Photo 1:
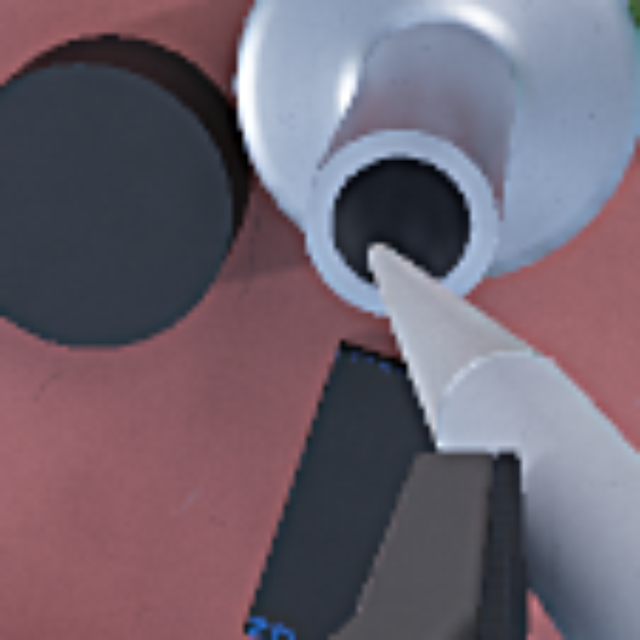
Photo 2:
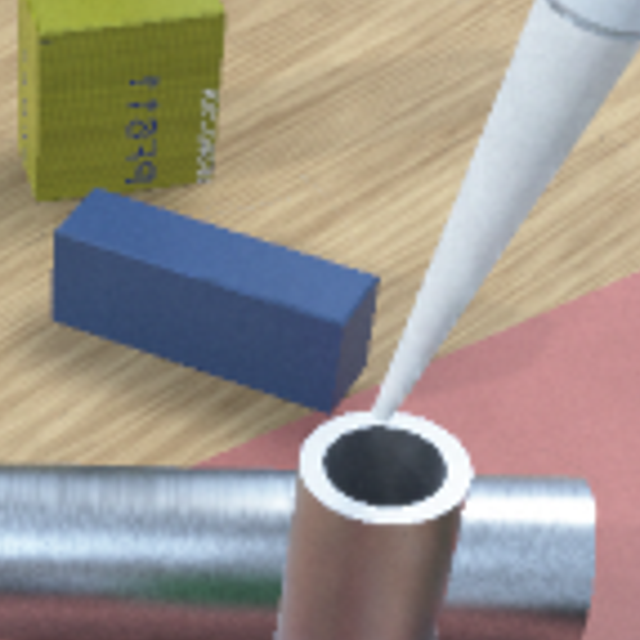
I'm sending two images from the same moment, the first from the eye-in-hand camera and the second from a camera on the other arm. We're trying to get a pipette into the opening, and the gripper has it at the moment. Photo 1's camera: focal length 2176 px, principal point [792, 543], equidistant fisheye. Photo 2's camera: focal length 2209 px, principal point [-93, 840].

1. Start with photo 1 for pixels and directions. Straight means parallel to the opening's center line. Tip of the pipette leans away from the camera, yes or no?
Yes

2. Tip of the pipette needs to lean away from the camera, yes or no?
No

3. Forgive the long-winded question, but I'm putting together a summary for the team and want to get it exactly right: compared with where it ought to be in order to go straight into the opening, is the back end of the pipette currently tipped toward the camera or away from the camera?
Toward

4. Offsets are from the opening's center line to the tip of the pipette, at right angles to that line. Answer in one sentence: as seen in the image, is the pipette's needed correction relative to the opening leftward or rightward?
Its needed correction is rightward.

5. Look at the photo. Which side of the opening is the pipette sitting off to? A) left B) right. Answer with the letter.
A

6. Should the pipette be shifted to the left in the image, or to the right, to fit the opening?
It should be shifted to the right.

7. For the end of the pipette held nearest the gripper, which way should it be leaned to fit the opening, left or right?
left

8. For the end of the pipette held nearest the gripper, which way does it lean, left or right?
right

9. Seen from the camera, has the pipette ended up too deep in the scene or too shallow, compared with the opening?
Too deep

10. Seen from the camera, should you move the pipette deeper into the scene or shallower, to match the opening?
Shallower

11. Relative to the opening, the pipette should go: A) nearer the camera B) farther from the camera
A
